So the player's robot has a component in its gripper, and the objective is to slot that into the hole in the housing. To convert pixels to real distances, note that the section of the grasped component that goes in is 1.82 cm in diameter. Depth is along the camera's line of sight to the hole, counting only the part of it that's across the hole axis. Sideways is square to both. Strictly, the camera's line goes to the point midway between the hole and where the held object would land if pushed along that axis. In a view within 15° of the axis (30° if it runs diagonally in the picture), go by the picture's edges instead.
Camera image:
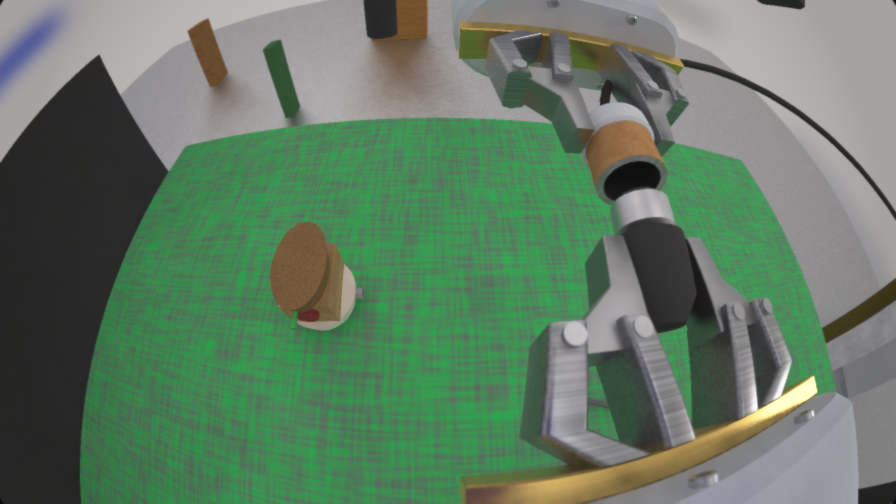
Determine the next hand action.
Tilt the component's back end 4.1° right and 2.6° to the near side, pivoting on its tip. Then slide it straight in.
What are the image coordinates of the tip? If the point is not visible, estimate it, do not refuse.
(637, 199)
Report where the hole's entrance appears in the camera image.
(632, 183)
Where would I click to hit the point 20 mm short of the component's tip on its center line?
(651, 263)
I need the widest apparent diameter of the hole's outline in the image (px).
59
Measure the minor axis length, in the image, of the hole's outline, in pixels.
38
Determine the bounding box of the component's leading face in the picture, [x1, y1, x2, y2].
[617, 186, 657, 211]
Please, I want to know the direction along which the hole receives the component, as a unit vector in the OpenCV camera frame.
[0.06, -0.87, 0.49]
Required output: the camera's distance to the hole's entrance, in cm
10.2 cm
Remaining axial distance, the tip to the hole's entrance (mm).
6.4 mm
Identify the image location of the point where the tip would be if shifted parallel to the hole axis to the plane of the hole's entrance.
(631, 183)
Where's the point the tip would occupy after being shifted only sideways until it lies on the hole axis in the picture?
(638, 199)
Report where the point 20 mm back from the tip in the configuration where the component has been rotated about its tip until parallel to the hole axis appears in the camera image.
(655, 261)
